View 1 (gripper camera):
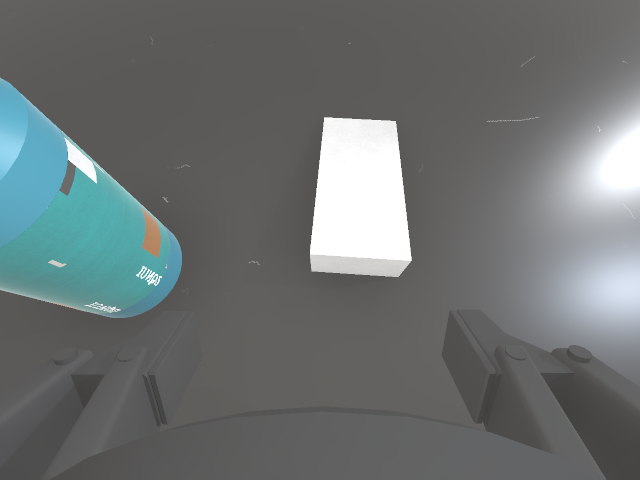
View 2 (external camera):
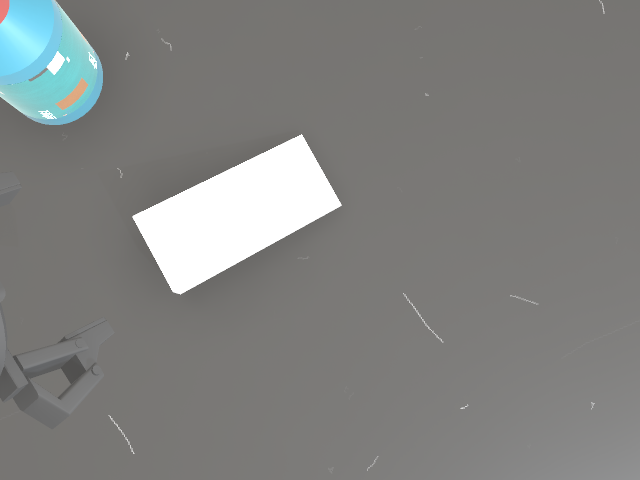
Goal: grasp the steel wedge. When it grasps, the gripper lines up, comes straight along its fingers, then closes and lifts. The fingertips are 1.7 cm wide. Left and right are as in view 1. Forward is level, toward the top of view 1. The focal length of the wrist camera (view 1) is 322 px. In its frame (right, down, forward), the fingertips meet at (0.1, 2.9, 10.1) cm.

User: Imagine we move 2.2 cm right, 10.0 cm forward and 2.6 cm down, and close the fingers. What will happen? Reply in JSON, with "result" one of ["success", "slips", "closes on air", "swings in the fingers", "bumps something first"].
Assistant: {"result": "closes on air"}
